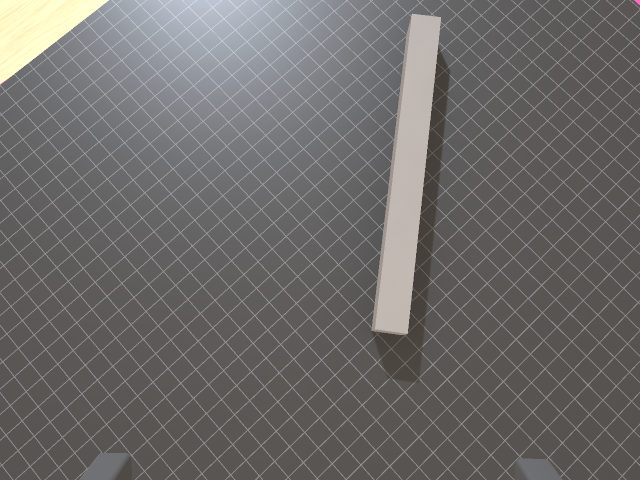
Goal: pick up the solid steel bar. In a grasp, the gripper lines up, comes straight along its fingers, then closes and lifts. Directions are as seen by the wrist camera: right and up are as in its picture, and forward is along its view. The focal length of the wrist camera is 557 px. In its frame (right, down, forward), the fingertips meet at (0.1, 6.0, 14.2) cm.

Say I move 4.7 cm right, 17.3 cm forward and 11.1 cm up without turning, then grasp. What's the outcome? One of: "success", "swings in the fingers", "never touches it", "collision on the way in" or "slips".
success

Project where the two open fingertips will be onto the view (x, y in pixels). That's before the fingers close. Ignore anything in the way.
(319, 149) and (491, 150)
